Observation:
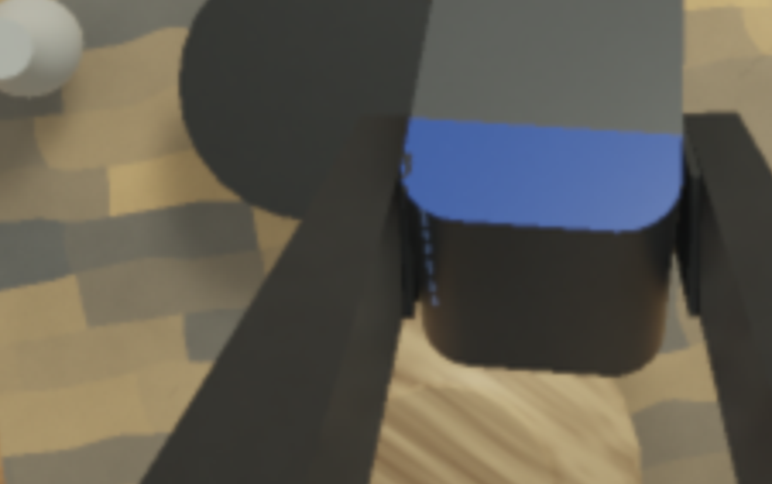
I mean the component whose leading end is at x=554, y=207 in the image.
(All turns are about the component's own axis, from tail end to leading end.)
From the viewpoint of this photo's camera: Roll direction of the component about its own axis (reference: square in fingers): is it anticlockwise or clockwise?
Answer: clockwise

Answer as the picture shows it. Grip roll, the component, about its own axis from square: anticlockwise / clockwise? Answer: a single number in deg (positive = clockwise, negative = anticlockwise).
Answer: 5.1

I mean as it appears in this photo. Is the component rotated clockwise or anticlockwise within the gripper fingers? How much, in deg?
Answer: 5.1° clockwise
